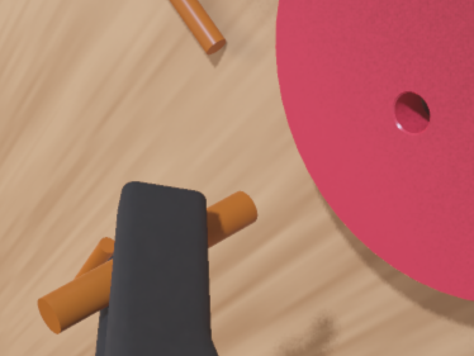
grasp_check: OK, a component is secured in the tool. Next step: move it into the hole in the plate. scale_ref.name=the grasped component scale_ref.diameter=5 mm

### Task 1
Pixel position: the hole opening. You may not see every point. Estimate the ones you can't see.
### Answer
[410, 113]

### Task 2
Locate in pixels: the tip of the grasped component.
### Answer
[245, 207]

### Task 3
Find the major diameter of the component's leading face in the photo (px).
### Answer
35 px

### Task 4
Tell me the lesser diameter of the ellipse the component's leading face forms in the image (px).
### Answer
19 px

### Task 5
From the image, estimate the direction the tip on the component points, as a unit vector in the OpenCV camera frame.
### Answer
[0.76, -0.43, 0.49]

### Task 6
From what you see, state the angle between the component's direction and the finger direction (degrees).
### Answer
49°

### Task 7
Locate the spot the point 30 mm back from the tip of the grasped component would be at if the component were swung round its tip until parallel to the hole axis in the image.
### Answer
[72, 291]

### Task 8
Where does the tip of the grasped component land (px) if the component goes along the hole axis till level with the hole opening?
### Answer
[403, 130]

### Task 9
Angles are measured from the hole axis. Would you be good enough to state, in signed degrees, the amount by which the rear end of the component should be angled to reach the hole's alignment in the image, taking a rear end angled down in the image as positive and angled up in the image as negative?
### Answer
-3°

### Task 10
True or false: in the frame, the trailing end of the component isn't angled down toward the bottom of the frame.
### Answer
False

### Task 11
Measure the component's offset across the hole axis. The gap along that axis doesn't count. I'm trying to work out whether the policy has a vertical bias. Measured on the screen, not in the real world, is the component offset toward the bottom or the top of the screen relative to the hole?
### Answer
Bottom

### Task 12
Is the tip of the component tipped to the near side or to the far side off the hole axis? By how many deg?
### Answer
near side, 7°

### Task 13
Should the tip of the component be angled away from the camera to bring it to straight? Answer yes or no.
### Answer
yes

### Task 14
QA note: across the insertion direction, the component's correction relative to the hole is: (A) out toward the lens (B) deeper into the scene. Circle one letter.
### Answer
A

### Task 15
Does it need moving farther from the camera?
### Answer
No.
